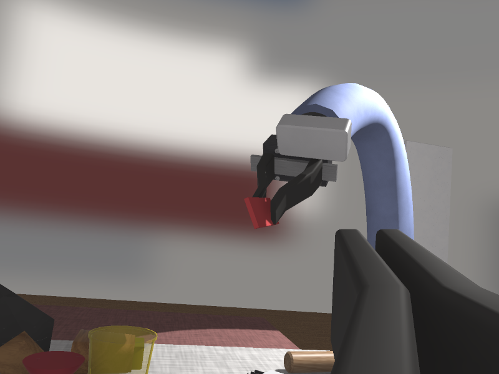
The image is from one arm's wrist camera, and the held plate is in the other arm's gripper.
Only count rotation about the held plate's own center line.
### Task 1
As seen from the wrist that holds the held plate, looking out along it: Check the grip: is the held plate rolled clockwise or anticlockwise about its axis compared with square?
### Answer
clockwise
